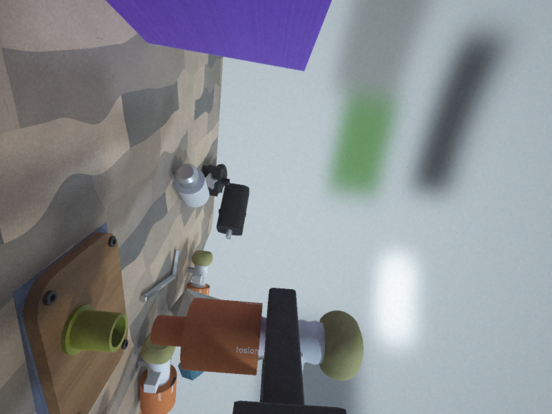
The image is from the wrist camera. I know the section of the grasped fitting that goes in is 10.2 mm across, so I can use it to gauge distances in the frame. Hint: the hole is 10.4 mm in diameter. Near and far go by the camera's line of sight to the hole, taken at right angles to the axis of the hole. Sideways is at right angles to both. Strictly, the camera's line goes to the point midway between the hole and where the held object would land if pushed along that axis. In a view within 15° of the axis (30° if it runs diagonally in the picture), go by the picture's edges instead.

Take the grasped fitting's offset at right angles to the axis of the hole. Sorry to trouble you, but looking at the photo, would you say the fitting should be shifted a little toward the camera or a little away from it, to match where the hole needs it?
away
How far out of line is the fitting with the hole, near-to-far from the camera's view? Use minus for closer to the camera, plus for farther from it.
-2.1 mm
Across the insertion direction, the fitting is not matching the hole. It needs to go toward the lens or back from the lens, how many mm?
Back from the lens, 2.1 mm.
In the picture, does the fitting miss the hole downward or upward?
It misses upward in the picture.
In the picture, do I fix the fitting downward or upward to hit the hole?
Fix it downward in the picture.
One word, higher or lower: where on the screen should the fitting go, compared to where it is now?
lower
